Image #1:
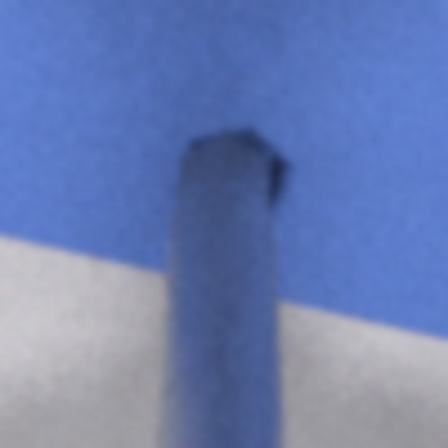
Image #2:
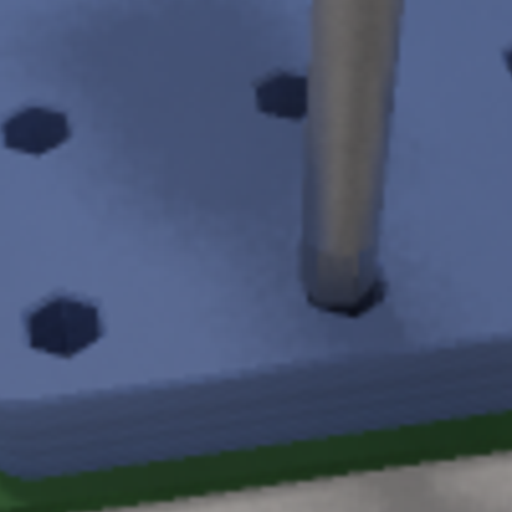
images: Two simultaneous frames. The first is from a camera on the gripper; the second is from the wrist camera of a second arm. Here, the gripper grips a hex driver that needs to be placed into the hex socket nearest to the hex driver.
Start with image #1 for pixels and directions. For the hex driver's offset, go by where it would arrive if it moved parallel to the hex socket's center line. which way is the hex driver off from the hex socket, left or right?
left
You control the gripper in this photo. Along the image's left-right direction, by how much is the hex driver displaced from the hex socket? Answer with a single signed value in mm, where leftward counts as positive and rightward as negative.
+1 mm
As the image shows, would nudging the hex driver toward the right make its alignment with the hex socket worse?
No
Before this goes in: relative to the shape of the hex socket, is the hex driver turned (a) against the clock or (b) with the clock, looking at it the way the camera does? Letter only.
a
